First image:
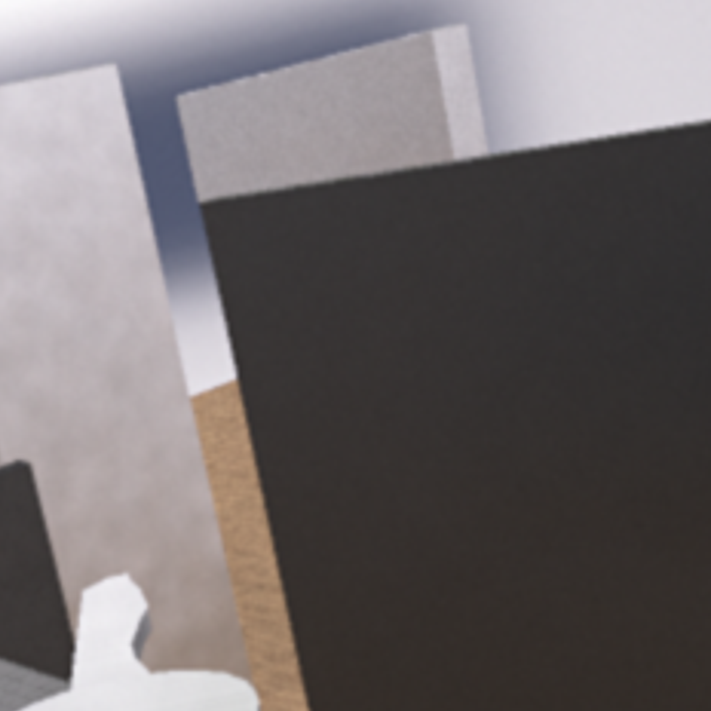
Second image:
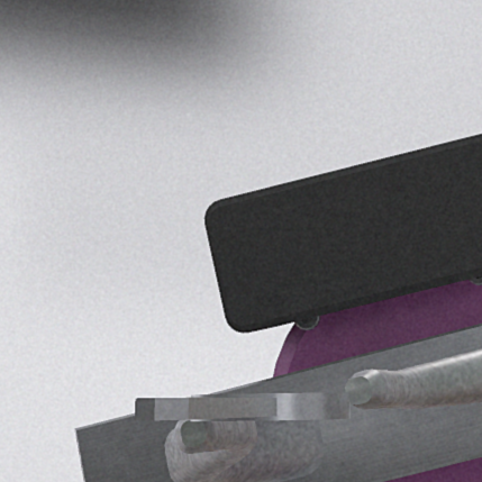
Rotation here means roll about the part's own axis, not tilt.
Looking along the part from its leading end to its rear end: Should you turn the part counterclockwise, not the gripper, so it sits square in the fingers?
Yes
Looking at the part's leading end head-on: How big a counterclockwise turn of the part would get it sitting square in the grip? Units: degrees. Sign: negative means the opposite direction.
13
